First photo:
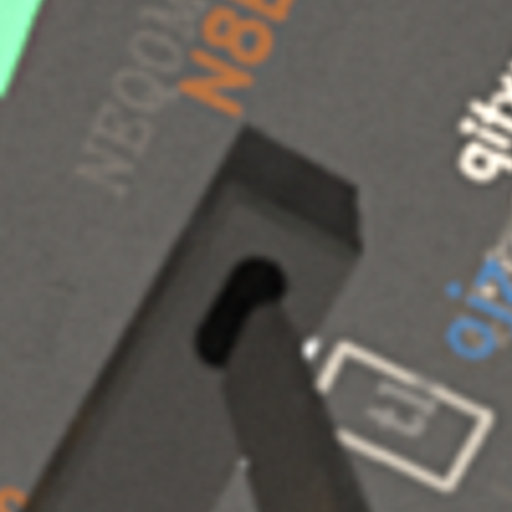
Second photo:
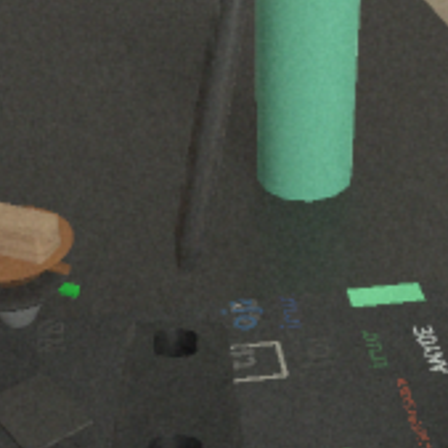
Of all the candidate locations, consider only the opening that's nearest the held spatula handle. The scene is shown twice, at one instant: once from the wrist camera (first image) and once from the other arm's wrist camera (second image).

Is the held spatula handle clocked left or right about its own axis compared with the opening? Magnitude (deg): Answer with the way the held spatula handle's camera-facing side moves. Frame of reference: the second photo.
right, 3.9°

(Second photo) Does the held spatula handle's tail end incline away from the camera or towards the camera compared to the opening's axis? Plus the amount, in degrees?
towards, 0.3°

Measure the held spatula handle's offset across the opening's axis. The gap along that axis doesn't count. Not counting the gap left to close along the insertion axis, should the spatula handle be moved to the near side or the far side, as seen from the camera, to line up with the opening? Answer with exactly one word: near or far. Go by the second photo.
near

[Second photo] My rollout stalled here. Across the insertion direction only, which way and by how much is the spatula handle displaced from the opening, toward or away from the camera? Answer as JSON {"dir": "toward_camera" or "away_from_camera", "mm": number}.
{"dir": "away_from_camera", "mm": 0.9}

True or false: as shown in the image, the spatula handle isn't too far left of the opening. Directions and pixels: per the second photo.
True

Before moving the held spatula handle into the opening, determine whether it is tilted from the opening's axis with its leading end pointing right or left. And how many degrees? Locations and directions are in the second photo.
left, 9.8°

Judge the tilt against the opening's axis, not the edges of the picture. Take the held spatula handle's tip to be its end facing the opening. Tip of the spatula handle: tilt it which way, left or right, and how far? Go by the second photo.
9.8° to the right

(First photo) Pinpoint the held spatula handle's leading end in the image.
[251, 340]

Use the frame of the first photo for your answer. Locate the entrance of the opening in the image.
[240, 313]

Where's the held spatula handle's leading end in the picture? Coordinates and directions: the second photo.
[184, 264]

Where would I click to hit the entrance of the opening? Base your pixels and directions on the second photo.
[175, 342]

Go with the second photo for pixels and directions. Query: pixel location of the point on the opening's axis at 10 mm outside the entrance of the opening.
[175, 278]

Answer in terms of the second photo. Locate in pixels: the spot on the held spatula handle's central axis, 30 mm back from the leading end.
[220, 63]

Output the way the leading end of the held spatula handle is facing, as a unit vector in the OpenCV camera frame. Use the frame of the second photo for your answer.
[-0.17, 0.95, 0.25]

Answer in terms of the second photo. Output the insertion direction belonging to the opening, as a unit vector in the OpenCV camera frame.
[0.00, 0.97, 0.25]

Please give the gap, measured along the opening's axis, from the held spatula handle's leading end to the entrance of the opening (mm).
11.8 mm

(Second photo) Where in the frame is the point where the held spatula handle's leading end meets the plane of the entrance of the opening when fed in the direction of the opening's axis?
[184, 340]

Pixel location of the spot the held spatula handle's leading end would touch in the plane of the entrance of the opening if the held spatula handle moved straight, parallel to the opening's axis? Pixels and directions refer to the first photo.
[254, 312]

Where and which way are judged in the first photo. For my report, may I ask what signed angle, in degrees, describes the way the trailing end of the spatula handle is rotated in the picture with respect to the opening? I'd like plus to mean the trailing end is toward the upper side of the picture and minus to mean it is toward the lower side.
-5.2°

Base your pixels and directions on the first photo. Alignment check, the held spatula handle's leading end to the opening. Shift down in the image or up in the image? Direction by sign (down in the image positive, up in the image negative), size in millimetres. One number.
0.1
